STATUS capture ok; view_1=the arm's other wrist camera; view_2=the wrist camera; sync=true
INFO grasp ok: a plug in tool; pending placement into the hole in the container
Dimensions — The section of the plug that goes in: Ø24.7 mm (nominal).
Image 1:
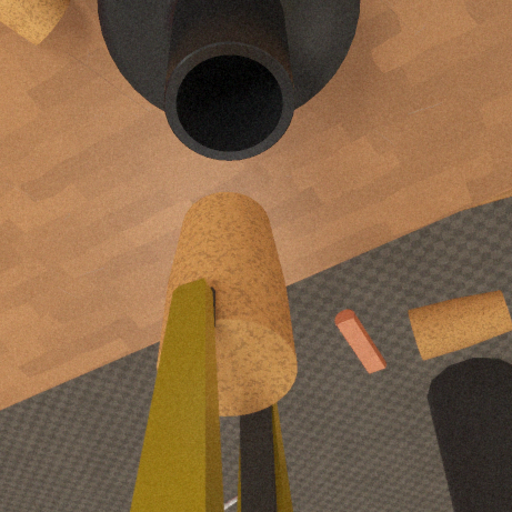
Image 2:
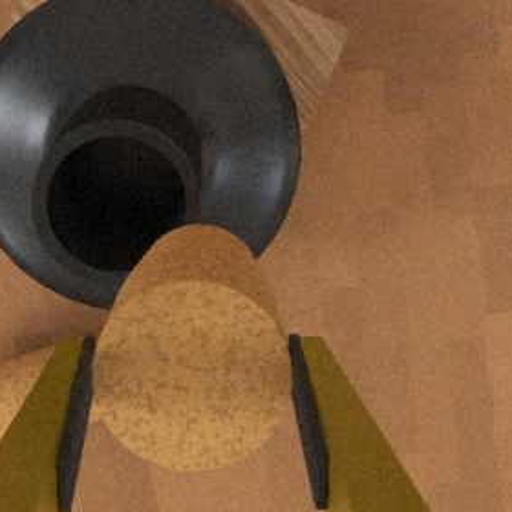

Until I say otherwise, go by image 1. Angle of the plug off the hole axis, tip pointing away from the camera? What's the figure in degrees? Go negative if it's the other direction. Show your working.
If it were straight, the plug would be seen about 38° from end-on
It's seen about 36° from end-on
Its back end leans 38 - 36 = 2° toward the camera, so its tip points away from the camera
Answer: 2
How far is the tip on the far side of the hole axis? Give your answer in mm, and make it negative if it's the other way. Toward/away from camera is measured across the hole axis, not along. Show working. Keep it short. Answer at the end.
Image 1: tip at (226, 228), hole at (229, 105)
Image 2: tip at (199, 283), hole at (116, 204)
Let g be the gap along the axis, d the offset away from image 1's camera, and s the offset to the right in image 1
s ≈ -0.9 mm
In image 1 it looks 27.3 mm out along the axis: 0.48 g + 0.88 d = 27.3
In image 2 it looks 16.7 mm across the axis (right is positive): 0.99 d + 0.1 s = 16.7
Solving: g = 25.8 mm, d = 17.0 mm
Answer: 17.0
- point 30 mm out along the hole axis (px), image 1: (230, 176)
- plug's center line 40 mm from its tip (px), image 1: (226, 353)
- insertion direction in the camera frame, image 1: [0.01, -0.68, 0.73]
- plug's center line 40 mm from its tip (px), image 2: (192, 365)
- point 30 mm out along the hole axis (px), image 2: (104, 246)
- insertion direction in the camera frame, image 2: [0.00, -0.23, 0.97]
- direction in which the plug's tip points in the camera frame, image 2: [0.02, -0.22, 0.98]
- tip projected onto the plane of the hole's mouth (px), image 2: (199, 243)
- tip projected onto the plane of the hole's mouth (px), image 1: (226, 165)
